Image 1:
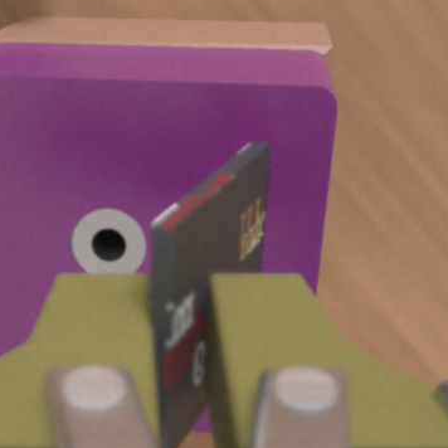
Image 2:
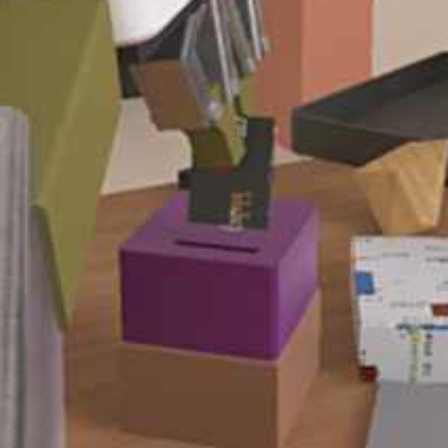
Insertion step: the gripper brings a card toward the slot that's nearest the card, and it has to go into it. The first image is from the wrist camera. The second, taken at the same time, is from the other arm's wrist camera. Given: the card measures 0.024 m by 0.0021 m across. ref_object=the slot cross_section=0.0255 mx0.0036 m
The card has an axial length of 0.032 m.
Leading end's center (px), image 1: (253,242)
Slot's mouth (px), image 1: (247,253)
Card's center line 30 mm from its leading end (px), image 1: (166,344)
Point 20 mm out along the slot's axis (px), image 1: (241,316)
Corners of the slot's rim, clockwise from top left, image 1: (240,154), (270,155), (254,343), (227,341)
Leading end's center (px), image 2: (227,225)
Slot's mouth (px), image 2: (215,246)
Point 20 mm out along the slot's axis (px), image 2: (214,181)
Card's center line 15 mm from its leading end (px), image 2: (231,173)
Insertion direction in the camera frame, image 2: [-0.01, 0.97, 0.25]
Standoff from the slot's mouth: 0.7 cm
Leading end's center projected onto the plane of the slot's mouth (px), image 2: (228,249)
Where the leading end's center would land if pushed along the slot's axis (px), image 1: (255,223)
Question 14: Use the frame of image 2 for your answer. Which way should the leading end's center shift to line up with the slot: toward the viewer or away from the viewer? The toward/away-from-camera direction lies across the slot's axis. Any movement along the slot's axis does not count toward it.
Away
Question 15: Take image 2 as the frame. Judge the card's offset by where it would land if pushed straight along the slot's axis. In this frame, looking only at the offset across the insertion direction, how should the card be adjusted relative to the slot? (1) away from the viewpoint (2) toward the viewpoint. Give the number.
1
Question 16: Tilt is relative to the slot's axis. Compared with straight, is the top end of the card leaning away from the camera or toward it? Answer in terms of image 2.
Away
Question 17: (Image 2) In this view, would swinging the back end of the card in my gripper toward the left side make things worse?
No
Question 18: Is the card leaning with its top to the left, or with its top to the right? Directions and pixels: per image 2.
Top to the right
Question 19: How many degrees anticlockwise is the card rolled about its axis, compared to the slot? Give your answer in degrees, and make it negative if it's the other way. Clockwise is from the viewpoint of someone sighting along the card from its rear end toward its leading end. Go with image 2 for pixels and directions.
0
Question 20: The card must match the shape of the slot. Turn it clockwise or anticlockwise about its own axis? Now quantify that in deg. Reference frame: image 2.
0 deg
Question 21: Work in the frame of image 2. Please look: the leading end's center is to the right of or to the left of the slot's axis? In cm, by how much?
Right, 0.4 cm
